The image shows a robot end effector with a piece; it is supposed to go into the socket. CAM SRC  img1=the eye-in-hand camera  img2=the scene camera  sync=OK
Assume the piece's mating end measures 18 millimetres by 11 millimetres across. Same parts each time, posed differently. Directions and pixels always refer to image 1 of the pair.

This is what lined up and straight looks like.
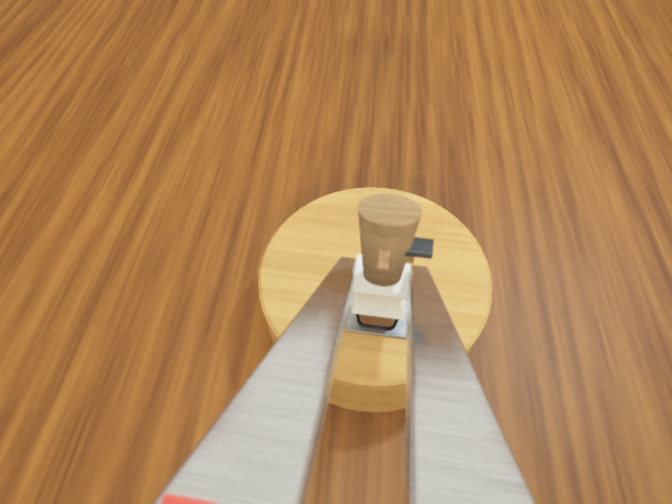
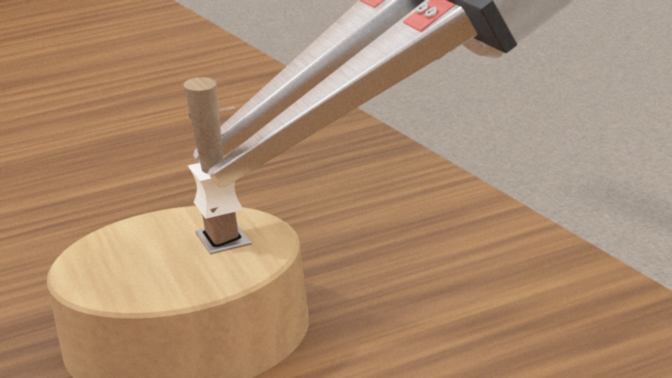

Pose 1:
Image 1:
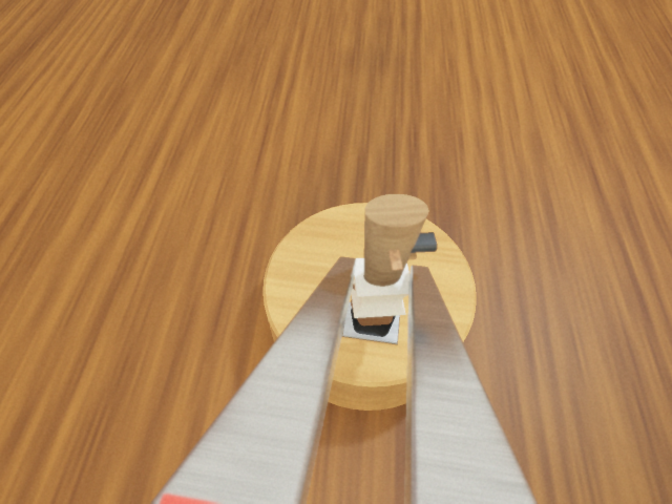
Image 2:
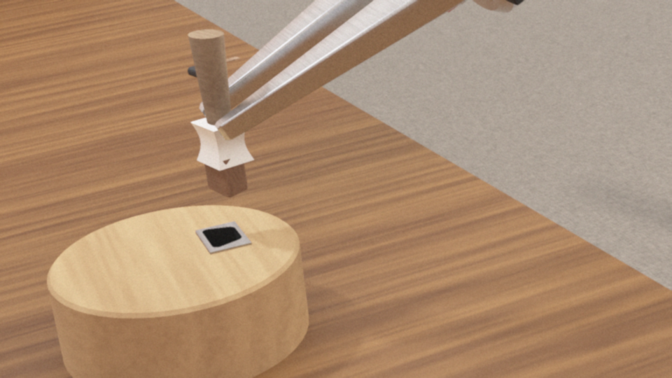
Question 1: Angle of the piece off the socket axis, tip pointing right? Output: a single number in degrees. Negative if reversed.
-2

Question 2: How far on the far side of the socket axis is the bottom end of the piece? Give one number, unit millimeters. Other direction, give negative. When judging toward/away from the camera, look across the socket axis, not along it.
-5.6

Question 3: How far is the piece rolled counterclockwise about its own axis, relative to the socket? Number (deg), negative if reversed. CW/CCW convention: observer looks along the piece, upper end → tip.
14

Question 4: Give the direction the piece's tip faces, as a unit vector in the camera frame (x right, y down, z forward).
[-0.03, 0.56, 0.83]
